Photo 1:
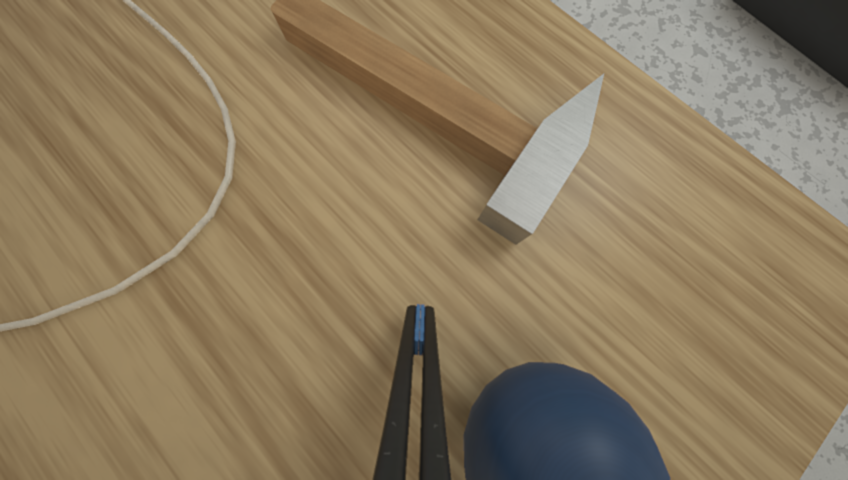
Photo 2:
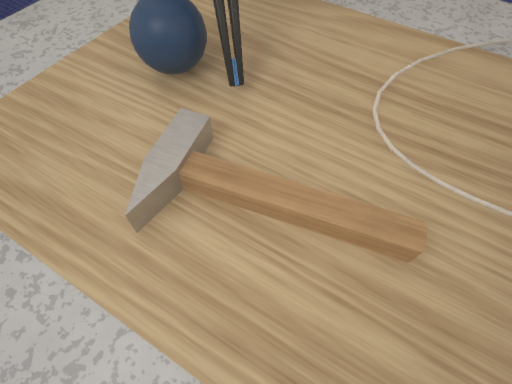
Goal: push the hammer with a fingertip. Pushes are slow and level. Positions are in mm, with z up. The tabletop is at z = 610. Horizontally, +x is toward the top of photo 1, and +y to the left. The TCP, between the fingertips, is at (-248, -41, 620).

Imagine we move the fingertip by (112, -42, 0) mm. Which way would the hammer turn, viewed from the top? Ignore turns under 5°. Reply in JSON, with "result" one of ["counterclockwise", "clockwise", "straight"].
{"result": "clockwise"}

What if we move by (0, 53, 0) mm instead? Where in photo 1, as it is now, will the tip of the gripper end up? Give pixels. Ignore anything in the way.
(314, 311)

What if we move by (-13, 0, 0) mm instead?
(420, 339)

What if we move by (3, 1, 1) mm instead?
(418, 305)

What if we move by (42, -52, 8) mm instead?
(523, 226)
